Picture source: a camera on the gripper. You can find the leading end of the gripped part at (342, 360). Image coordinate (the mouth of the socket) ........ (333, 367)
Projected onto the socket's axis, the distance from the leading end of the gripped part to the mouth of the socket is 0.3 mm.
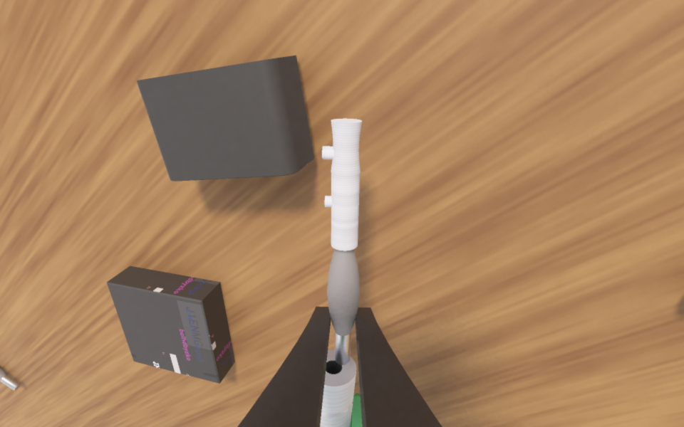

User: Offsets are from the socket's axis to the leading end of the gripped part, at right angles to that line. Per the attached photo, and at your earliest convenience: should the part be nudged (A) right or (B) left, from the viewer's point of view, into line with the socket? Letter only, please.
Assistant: B
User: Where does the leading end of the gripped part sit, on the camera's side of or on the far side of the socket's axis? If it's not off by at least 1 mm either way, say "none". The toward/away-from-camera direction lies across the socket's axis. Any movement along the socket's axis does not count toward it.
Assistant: far side
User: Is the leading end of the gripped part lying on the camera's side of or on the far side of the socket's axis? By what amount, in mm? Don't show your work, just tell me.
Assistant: far side, 3.2 mm
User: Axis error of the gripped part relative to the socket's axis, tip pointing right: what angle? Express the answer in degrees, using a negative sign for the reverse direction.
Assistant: 3
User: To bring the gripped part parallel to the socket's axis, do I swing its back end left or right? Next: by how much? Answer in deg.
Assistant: right, 3°
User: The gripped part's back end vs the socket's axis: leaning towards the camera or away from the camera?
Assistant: away
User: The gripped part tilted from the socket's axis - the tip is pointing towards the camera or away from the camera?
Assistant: towards
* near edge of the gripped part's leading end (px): (342, 364)
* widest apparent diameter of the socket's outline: 18 px
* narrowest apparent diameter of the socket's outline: 14 px
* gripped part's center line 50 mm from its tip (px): (344, 225)
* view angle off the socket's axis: 44°
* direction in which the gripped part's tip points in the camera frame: [-0.01, 0.93, 0.37]
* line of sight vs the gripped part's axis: 47°
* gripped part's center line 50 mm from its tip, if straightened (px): (353, 229)
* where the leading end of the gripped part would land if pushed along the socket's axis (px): (342, 360)
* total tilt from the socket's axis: 4°
